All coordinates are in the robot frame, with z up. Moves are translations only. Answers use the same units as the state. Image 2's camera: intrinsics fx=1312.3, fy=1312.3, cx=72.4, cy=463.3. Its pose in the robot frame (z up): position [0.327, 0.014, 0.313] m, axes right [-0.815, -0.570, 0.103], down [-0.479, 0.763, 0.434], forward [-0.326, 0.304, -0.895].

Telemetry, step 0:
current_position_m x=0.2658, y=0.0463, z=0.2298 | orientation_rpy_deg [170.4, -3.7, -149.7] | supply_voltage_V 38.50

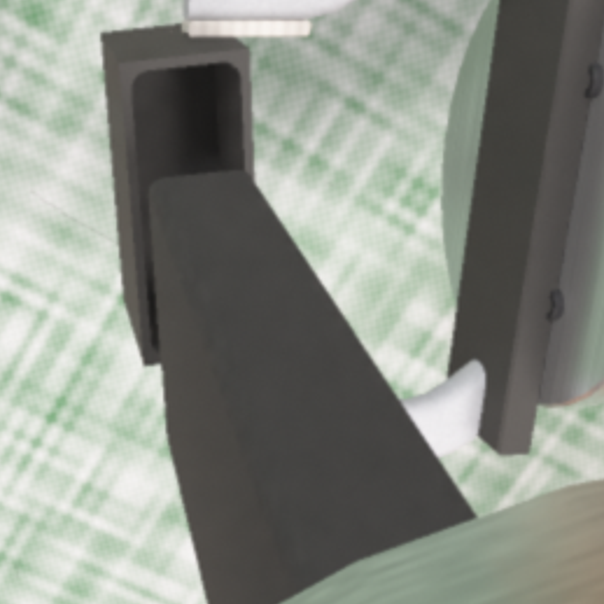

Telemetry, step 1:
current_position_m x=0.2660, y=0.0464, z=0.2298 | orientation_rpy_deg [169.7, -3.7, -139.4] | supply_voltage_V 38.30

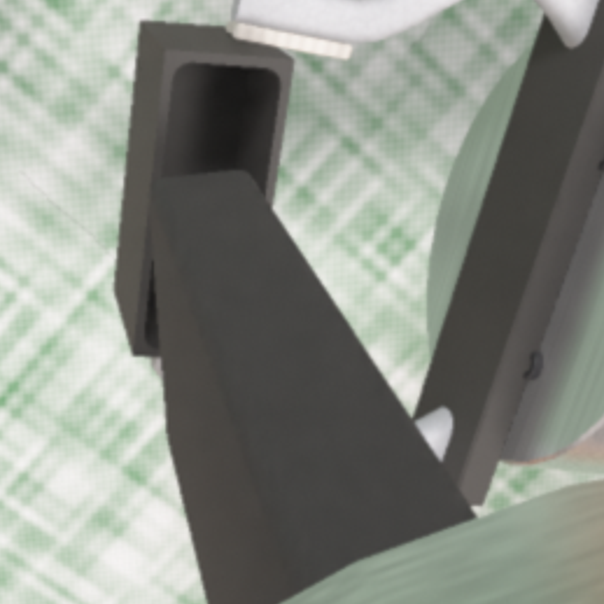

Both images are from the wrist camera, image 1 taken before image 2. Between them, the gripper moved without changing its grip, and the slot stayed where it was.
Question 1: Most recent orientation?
[169.7, -3.7, -139.4]
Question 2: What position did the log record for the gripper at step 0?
x=0.2658, y=0.0463, z=0.2298
